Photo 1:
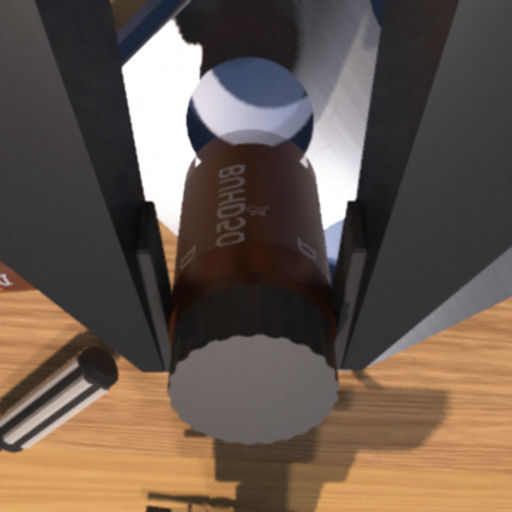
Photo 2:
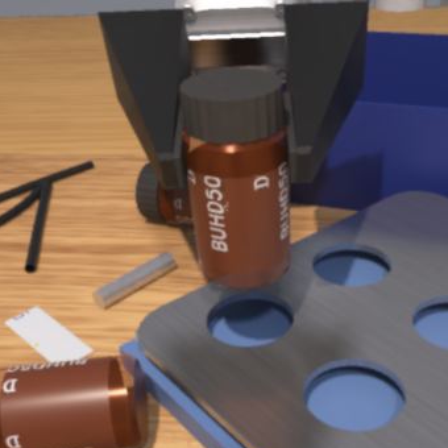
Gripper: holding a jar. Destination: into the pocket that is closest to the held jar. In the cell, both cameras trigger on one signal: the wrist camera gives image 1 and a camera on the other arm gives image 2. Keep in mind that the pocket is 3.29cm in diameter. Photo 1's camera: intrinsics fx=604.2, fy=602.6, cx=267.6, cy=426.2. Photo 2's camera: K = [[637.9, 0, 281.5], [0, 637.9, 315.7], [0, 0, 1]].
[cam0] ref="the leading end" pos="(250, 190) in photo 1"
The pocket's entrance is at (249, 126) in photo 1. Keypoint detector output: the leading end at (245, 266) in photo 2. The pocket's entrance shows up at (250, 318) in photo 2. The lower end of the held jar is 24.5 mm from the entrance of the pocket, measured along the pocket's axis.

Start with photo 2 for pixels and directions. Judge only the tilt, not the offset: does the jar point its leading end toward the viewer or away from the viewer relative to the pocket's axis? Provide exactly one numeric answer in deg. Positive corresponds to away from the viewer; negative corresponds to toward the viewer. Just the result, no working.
0
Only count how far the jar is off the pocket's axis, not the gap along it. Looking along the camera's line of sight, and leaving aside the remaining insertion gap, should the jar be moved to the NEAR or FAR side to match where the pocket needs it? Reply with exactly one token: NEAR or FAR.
FAR
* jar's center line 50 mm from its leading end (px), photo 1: (253, 344)
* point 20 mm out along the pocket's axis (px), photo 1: (250, 169)
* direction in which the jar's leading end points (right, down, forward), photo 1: [-0.02, -0.81, 0.59]
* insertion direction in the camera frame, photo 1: [-0.02, -0.81, 0.59]
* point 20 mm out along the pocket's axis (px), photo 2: (246, 273)
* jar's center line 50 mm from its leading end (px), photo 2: (234, 126)
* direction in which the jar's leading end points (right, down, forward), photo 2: [0.03, 0.79, 0.61]
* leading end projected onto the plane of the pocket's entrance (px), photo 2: (250, 322)
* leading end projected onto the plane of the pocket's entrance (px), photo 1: (250, 136)
